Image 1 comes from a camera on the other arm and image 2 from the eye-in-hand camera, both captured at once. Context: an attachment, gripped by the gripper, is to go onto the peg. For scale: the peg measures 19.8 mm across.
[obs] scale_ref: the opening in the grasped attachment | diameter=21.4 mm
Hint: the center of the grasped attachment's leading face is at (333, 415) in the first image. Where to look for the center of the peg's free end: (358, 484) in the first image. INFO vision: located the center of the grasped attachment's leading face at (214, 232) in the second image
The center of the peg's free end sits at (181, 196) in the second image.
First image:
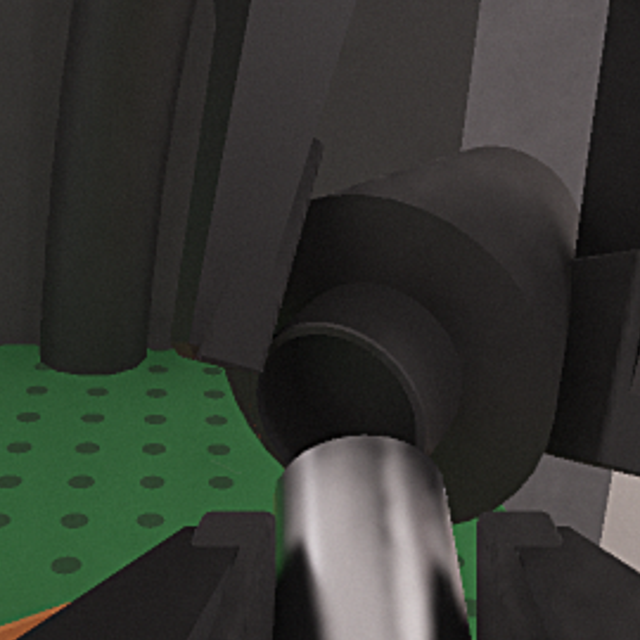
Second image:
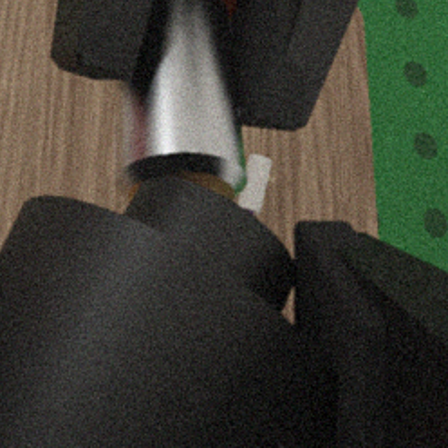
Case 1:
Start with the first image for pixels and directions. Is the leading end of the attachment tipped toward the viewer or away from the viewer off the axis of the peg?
toward

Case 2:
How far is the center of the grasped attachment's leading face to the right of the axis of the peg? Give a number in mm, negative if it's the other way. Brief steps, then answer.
Leading end at (333, 415), peg at (358, 484)
Gap along the axis ≈ 6.7 mm
Pushed straight on, it lands at (336, 457)
Its miss has a component of 20.0 px to the left
Scale that way ≈ 8.64 px/mm
Offset = 20.0 / 8.64 = 2.3 mm
So: -2.3

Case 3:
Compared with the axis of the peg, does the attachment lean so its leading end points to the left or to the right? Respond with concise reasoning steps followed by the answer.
Leading end at (333, 415)
50 mm back along its center line: (465, 264)
If it were straight, that would be at (320, 195)
The difference has a component of 139.3 px to the right
At about 6.1 px/mm, that's 139.3 / 6.1 = 22.8 mm
Its tail end leans asin(22.8 / 50) = 27° that way, so its leading end points to the left
So: left

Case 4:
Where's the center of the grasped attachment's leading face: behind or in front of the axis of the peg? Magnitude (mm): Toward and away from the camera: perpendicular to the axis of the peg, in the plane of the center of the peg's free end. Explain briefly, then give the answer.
The first image: leading end at (333, 415), peg at (358, 484)
The second image: leading end at (214, 232), peg at (181, 196)
Let g be the gap along the axis, d the offset away from the first image's camera, and s the offset to the right in the first image
s ≈ -2.3 mm
In the first image it looks 8.1 mm out along the axis: 0.74 g - 0.67 d - 0.01 s = 8.1
In the second image it looks 5.0 mm out along the axis: 0.91 g + 0.35 d - 0.21 s = 5.0
Solving: g = 6.7 mm, d = -4.6 mm
So: 4.6 mm in front

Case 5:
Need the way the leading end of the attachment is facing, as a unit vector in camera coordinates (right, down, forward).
[-0.40, 0.28, -0.87]

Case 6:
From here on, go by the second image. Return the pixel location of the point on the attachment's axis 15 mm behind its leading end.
(163, 332)

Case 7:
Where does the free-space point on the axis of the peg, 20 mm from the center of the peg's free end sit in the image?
(189, 342)

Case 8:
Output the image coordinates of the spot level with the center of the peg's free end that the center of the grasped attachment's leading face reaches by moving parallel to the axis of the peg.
(211, 186)
